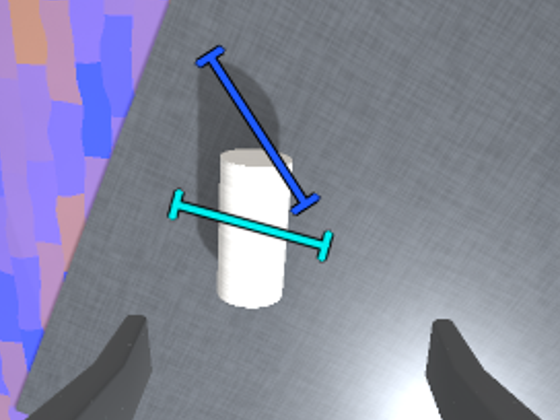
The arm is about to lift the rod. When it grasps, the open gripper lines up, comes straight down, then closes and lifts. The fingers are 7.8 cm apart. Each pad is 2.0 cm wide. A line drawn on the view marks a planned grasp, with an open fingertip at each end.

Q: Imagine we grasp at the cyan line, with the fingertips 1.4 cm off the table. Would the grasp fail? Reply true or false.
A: false
